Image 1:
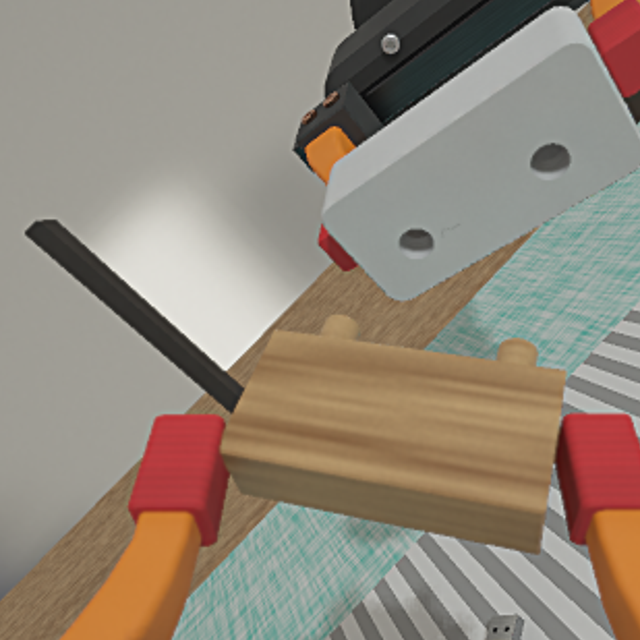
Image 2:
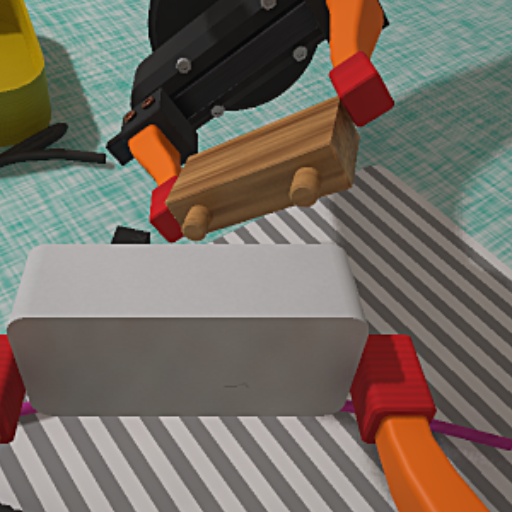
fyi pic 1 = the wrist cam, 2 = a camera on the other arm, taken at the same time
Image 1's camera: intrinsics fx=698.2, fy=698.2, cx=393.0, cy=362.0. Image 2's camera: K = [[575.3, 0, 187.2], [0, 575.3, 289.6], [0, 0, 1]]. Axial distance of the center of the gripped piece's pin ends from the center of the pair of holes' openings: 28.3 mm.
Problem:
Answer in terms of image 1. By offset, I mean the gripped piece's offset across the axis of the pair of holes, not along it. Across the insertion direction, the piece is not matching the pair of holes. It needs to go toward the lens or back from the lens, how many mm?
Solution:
Toward the lens, 6.4 mm.
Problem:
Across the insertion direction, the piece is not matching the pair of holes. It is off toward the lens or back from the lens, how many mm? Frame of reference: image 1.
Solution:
Back from the lens, 6.4 mm.
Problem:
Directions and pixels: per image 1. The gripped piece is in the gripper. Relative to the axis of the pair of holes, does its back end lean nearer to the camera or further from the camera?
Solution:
Further
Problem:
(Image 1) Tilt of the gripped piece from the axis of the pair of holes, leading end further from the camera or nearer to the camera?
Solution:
Nearer
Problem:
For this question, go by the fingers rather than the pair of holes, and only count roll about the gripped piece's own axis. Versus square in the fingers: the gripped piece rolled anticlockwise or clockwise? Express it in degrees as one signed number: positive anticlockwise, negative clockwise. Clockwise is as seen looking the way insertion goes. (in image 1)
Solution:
6
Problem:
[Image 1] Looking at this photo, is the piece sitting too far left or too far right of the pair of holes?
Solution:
It's sitting too far left.
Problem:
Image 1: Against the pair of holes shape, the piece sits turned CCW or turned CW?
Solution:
CW
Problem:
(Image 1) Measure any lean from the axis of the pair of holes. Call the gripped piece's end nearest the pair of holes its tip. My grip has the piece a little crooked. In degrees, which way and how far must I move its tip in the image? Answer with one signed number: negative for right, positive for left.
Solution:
14°
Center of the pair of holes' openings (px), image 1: (480, 205)
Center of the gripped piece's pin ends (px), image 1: (428, 336)
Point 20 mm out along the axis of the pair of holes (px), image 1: (486, 268)
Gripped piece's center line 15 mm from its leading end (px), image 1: (404, 413)
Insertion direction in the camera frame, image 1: [0.04, -0.67, 0.74]
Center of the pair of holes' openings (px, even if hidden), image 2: (194, 307)
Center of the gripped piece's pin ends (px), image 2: (244, 216)
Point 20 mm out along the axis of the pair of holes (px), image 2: (193, 238)
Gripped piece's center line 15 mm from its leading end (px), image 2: (258, 178)
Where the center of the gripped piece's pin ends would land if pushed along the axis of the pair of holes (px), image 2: (255, 309)
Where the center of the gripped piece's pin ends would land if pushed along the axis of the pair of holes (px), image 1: (428, 238)
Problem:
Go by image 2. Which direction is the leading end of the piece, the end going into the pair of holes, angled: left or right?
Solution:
left
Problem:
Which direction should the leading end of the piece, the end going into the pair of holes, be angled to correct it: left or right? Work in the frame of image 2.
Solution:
right
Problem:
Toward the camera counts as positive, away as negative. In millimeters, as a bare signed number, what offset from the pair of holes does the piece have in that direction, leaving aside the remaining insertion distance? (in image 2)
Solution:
-1.4
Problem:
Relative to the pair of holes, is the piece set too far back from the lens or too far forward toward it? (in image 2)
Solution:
Too far back from the lens, 1.4 mm.
